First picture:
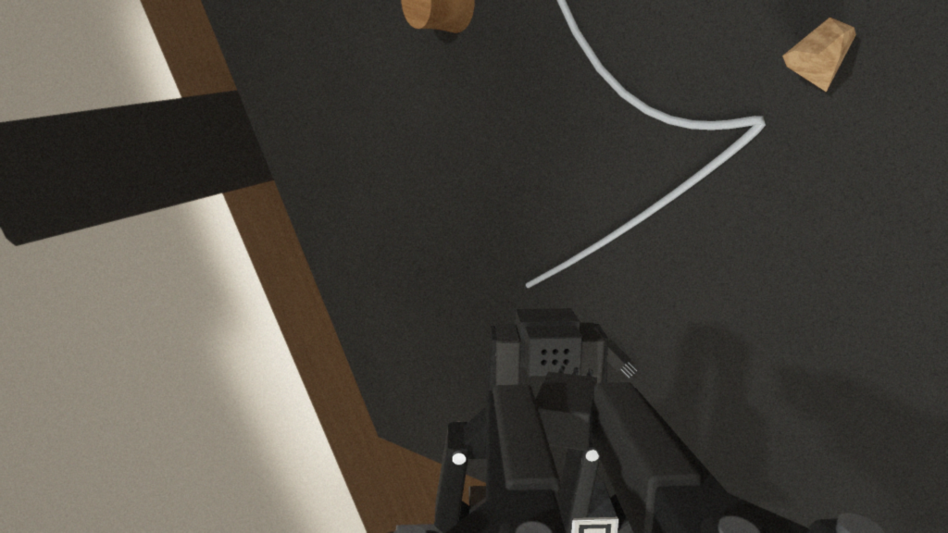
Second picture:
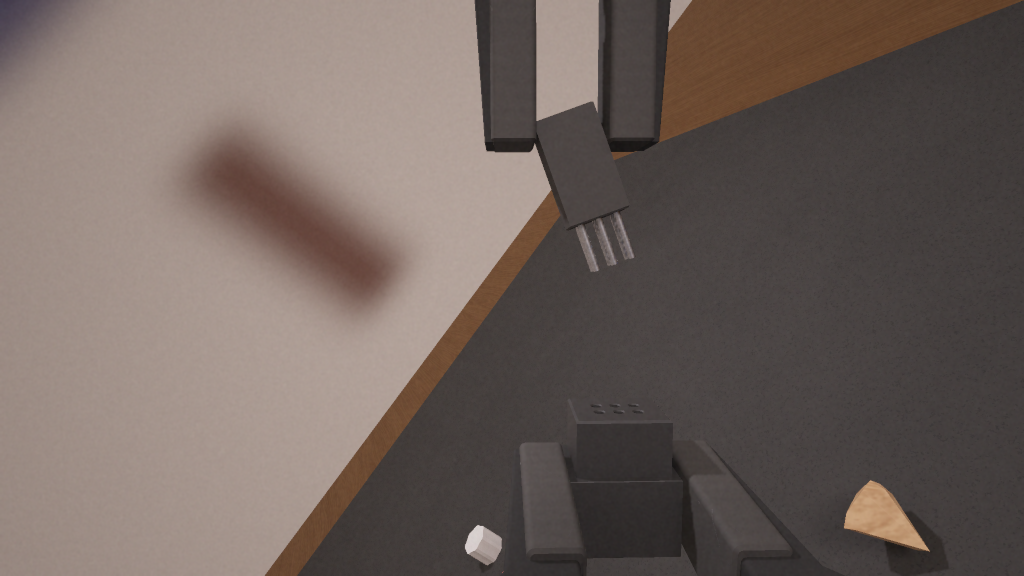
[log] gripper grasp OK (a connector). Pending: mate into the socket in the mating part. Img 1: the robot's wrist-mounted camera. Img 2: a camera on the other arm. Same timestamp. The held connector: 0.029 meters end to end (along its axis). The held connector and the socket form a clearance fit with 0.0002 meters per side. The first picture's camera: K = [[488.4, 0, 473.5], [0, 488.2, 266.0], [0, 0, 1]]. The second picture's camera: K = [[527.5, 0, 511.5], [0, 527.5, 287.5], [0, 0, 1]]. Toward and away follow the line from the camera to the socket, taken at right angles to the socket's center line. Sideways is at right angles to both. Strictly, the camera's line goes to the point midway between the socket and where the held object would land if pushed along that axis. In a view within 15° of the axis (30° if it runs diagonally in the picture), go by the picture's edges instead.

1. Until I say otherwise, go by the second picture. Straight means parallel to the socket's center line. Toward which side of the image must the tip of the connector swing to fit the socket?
Left
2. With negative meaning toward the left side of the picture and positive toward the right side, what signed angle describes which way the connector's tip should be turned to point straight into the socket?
-20°
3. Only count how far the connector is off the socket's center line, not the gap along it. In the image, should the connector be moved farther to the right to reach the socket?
Yes
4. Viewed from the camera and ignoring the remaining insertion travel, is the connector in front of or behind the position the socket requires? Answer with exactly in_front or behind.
behind
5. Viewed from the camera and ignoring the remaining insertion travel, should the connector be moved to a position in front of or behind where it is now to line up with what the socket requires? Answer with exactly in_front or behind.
in_front
